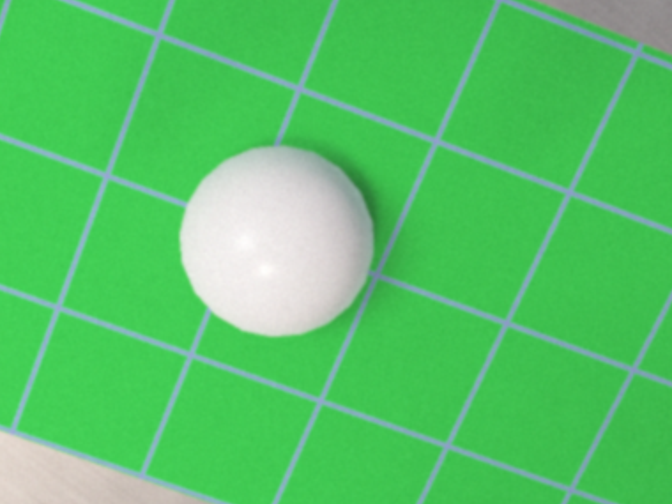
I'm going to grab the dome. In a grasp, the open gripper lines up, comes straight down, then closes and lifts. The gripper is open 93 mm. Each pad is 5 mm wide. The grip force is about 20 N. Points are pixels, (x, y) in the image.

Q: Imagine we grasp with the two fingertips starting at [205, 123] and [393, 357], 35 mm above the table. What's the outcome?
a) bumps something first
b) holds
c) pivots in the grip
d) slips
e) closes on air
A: e
